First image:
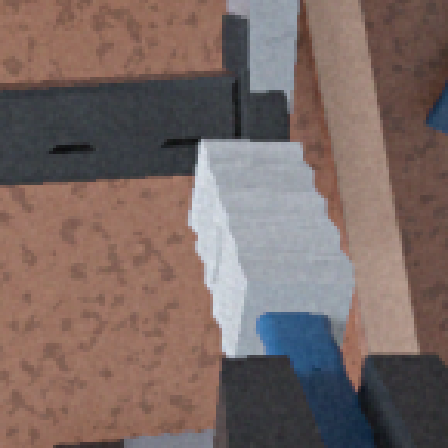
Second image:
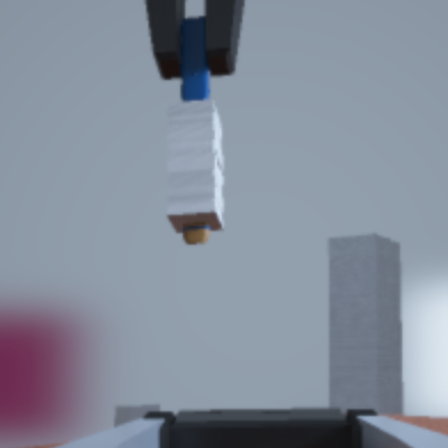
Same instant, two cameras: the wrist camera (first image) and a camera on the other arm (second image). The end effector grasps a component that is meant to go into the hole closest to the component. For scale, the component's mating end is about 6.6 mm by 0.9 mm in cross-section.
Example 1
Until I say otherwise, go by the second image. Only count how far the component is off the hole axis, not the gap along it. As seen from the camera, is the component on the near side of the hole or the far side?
near

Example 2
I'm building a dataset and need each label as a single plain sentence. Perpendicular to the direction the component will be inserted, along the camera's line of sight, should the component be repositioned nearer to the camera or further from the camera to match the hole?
It should be repositioned further from the camera.

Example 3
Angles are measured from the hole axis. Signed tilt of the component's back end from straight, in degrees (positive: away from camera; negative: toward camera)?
+21°

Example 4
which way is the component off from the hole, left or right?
left

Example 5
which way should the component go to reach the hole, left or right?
right
